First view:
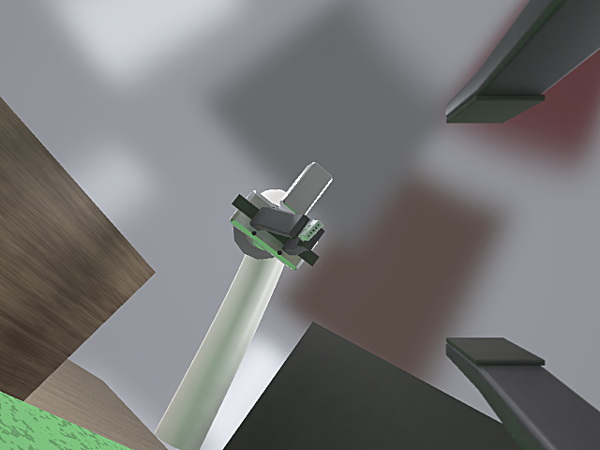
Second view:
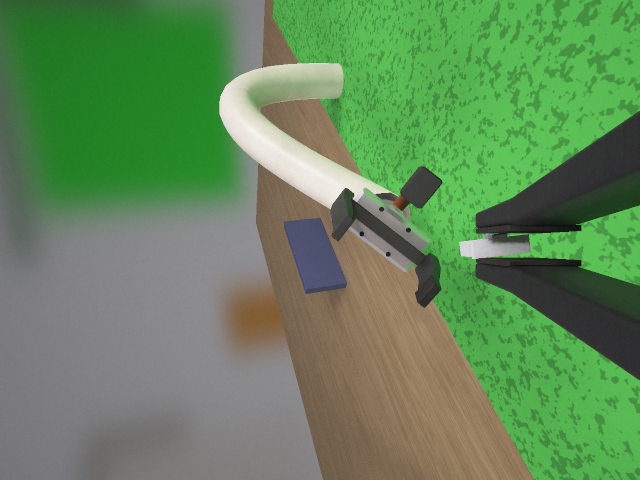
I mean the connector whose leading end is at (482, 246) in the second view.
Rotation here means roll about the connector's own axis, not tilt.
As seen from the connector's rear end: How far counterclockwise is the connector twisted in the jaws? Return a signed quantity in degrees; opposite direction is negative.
7
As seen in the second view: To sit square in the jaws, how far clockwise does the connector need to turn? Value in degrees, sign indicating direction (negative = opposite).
7
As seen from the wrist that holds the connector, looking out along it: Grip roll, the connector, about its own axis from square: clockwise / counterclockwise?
counterclockwise
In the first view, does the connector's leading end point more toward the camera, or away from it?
toward
